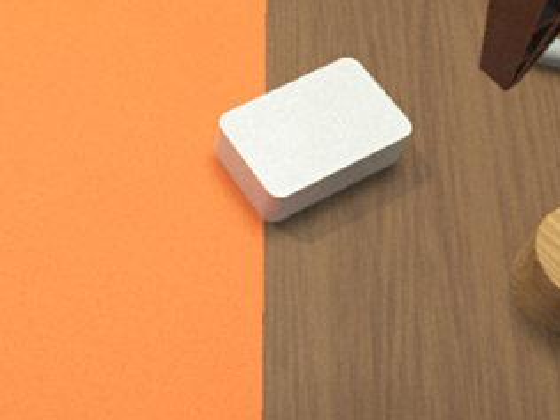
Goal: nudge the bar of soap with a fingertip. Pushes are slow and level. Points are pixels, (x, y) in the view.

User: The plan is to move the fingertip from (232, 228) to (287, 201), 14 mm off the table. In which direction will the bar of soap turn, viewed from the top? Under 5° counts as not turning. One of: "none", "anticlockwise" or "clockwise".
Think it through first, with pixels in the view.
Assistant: In the view, it goes mostly right.
The center of mass is at (310, 138).
The push's line passes below the center of mass.
Pushing right, below the center of mass, turns it counterclockwise.
Answer: anticlockwise
